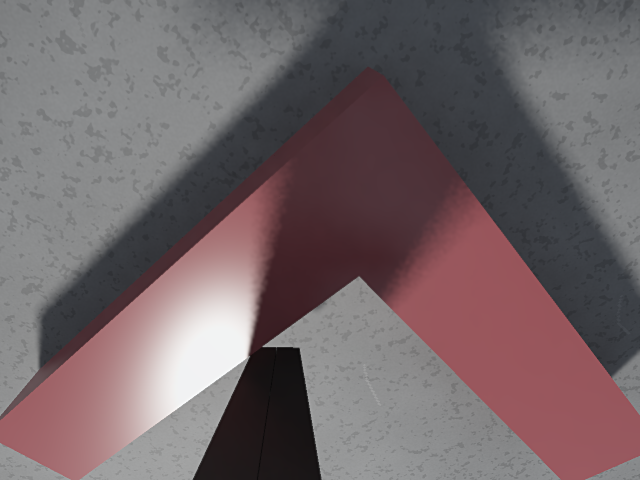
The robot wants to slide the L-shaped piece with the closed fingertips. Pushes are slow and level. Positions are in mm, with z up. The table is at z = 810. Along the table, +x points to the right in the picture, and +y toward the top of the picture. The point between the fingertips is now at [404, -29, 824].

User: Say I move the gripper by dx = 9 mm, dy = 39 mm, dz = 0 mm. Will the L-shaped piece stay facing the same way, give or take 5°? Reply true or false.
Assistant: false

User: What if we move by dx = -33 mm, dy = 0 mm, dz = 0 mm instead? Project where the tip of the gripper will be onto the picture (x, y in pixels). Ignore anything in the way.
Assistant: [161, 364]

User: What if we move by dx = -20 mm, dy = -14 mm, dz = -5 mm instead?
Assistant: [218, 384]
